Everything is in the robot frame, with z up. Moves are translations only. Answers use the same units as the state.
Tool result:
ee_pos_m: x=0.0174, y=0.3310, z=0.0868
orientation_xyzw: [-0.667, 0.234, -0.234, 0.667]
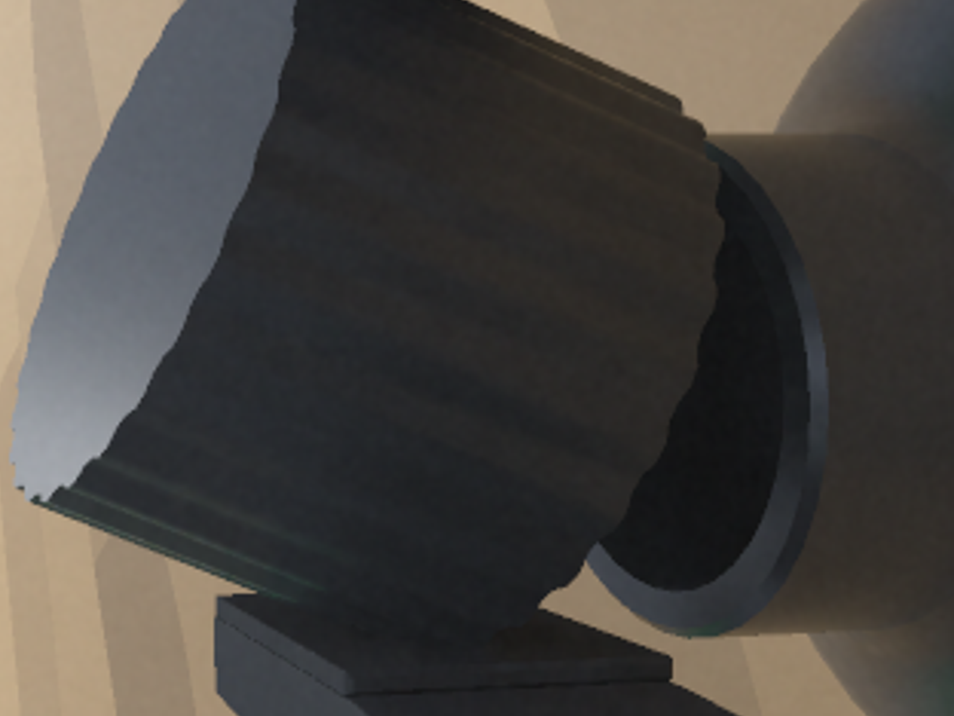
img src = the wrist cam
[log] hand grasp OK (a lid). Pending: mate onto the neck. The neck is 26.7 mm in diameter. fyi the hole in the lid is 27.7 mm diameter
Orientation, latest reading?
[-0.667, 0.234, -0.234, 0.667]
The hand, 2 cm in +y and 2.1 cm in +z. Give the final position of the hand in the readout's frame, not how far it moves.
x=0.0174, y=0.3510, z=0.1078
